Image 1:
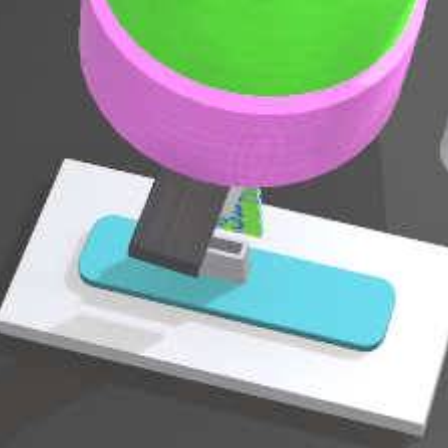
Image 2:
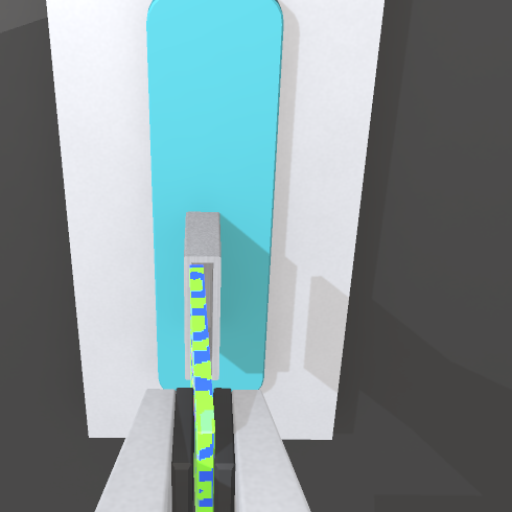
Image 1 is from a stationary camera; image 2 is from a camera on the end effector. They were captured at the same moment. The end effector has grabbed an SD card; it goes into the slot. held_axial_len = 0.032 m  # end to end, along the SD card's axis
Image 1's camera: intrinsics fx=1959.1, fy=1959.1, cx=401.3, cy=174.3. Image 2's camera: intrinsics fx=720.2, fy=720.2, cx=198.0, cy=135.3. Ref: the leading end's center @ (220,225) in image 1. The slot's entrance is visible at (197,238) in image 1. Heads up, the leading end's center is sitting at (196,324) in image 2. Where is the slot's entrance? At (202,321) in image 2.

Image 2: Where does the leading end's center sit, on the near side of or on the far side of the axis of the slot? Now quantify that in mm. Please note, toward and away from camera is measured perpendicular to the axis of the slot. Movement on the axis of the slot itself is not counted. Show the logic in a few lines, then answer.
Image 2: leading end at (196,324), slot at (202,321)
Image 1: leading end at (220,225), slot at (197,238)
Let g be the gap along the axis, d the offset away from image 2's camera, and s the offset to the right in image 2
s ≈ -1.0 mm
In image 2 it looks 0.5 mm out along the axis: 0.66 g + 0.75 d = 0.5
In image 1 it looks 6.8 mm across the axis (right is positive): -0.91 d - 0.42 s = 6.8
Solving: g = 8.7 mm, d = -7.0 mm
Answer: Near side, 7.0 mm

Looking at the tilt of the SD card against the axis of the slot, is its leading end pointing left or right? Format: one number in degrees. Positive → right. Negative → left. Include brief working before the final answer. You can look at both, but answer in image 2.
Leading end at (196,324)
30 mm back along its center line: (205,487)
If it were straight, that would be at (193,488)
The difference has a component of 11.4 px right
At about 7.99 px/mm, that's 11.4 / 7.99 = 1.4 mm
Its tail end leans asin(1.4 / 30) = 3° that way, so its leading end points left
Answer: -3

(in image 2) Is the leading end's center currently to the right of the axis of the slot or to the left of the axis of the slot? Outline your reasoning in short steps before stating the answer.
Leading end at (196,324), slot at (202,321)
Gap along the axis ≈ 8.8 mm
Pushed straight in, it lands at (197,289)
Its miss has a component of 5.5 px left
Scale that way ≈ 5.7 px/mm
Offset = 5.5 / 5.7 = 1.0 mm
Answer: Left

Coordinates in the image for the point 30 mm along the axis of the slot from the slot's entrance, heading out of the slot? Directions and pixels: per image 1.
(189,179)

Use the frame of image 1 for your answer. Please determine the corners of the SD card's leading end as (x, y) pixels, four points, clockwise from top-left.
(179,212), (263,232), (261,238), (177,218)

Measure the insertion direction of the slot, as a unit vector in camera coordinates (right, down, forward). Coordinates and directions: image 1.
[-0.02, 0.55, 0.84]

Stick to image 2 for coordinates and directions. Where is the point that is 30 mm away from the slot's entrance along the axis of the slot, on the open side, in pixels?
(201,466)

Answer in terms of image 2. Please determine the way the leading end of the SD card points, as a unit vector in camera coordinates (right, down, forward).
[-0.04, -0.45, 0.89]

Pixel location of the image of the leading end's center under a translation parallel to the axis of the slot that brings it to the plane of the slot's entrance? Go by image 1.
(222,242)
